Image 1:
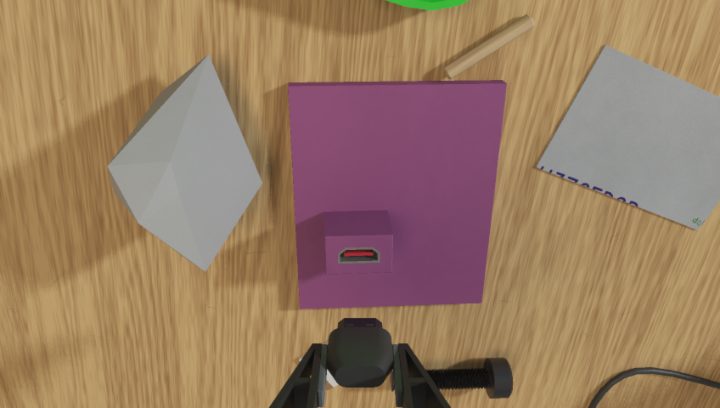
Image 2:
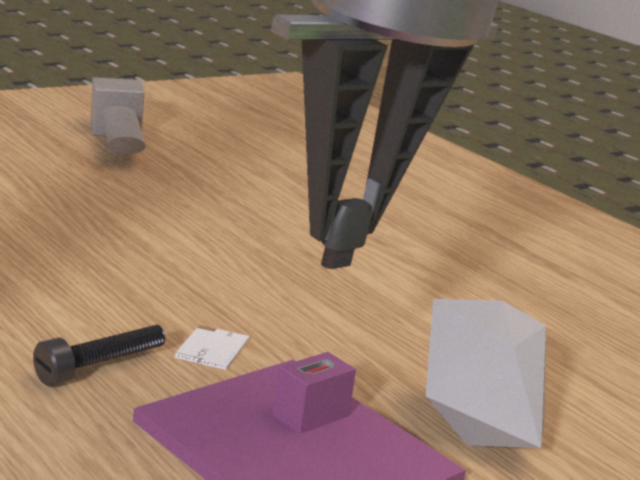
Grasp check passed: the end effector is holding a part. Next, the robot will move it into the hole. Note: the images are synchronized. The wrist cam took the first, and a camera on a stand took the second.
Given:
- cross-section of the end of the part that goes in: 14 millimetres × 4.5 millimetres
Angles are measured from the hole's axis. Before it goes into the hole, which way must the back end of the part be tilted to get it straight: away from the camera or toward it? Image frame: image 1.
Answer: The back end must be tilted 5° away from the camera.

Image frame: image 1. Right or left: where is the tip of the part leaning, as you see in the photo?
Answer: right

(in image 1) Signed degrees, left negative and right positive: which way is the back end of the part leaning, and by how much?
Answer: -3°

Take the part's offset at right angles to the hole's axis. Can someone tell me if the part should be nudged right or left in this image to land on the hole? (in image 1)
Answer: It should be nudged right.

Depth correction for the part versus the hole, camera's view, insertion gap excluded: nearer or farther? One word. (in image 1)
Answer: farther

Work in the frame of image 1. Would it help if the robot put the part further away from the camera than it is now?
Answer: Yes

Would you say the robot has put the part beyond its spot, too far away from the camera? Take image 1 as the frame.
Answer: No
